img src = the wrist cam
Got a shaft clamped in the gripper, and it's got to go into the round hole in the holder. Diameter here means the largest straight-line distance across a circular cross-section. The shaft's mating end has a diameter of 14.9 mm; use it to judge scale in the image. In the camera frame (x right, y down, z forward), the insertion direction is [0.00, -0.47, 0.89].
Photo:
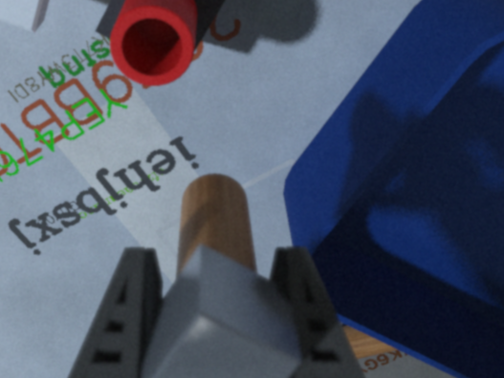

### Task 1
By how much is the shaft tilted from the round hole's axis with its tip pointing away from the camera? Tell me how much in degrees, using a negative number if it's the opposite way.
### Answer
+7.1
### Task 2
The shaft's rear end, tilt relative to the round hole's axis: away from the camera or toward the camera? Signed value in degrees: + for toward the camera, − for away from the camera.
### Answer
+7.1
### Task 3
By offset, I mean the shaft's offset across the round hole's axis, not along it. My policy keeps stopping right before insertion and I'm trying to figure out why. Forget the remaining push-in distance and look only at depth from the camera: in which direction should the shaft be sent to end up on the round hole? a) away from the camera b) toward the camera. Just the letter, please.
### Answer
b
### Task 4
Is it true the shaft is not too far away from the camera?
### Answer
No
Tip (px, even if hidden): [214, 200]
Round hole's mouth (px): [152, 47]
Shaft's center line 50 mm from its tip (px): [218, 342]
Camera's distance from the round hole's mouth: 16.5 cm
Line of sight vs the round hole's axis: 20.2°
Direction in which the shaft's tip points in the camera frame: [-0.02, -0.35, 0.94]
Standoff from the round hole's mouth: 31.1 mm
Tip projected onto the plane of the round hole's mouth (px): [214, 137]
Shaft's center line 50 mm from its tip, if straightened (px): [215, 372]
